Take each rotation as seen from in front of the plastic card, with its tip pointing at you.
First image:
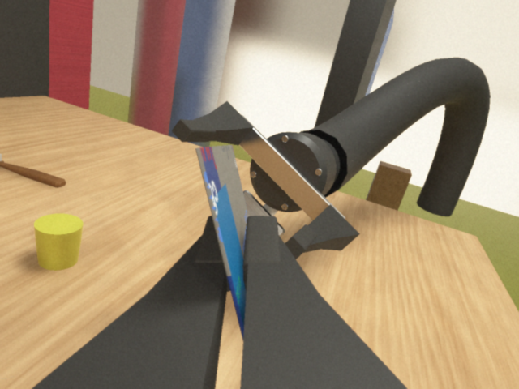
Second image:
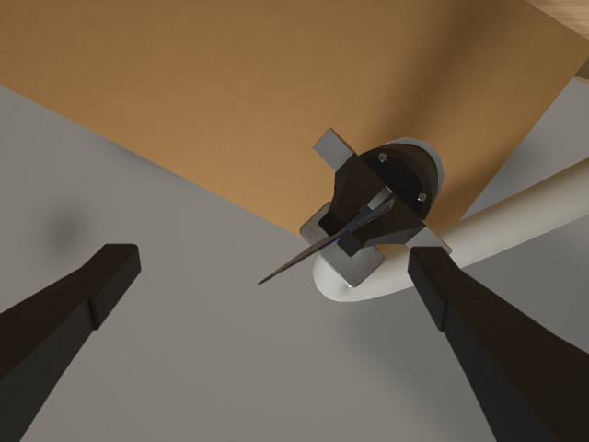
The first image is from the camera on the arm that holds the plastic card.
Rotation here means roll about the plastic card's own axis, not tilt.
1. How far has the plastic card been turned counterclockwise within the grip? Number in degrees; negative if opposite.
-13
